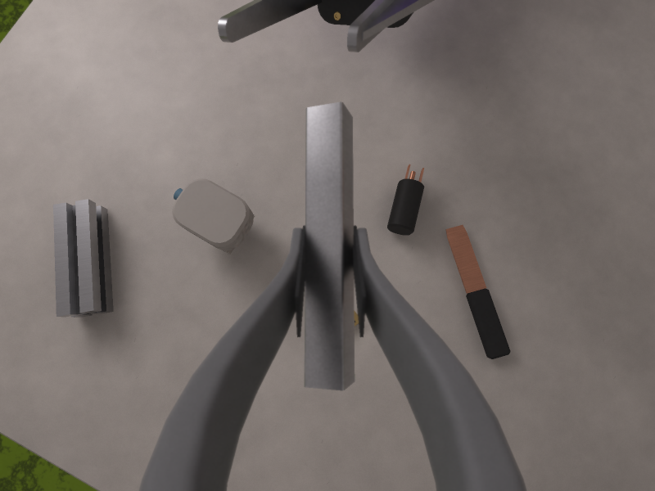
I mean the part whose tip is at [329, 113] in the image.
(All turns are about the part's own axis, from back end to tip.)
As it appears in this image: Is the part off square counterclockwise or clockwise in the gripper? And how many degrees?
20° counterclockwise
